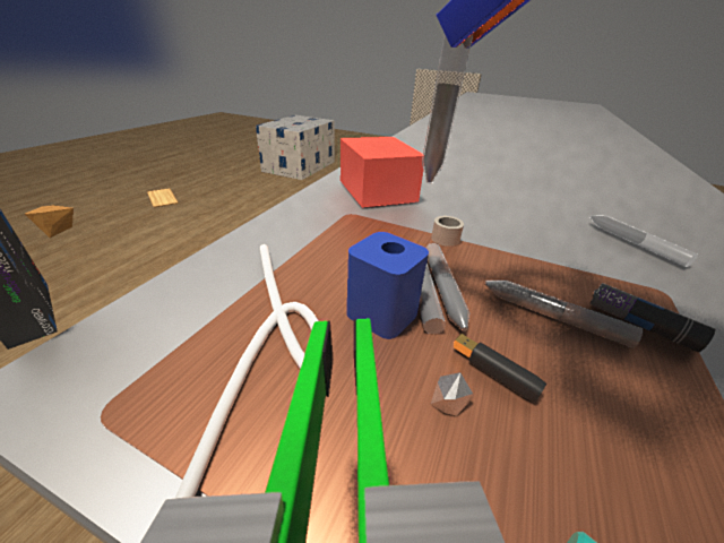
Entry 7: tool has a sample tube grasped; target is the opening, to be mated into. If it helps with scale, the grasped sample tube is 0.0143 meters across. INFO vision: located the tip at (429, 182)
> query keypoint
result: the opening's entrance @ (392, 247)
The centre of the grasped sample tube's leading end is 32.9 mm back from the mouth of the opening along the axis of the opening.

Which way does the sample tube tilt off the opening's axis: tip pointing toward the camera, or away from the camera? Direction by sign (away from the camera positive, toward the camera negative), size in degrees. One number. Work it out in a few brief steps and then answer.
If it were straight, the sample tube would be seen about 71° from end-on
It's seen about 71° from end-on
Its upper end leans 71 - 71 = 0°
Answer: 0

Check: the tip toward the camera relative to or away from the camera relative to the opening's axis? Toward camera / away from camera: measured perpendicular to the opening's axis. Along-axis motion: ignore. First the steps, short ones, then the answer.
Tip at (429, 182), opening at (392, 247)
Gap along the axis ≈ 32.9 mm
Pushed straight in, it lands at (421, 228)
Its miss has a component of 22.8 px away from the camera
Scale that way ≈ 0.71 px/mm
Offset = 22.8 / 0.71 = 32.1 mm
Answer: Away
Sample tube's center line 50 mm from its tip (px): (446, 95)
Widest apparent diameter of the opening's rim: 24 px
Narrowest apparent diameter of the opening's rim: 12 px
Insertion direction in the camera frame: [-0.05, 0.82, 0.57]
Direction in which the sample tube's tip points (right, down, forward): [-0.07, 0.81, 0.58]
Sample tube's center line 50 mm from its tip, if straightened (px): (443, 95)
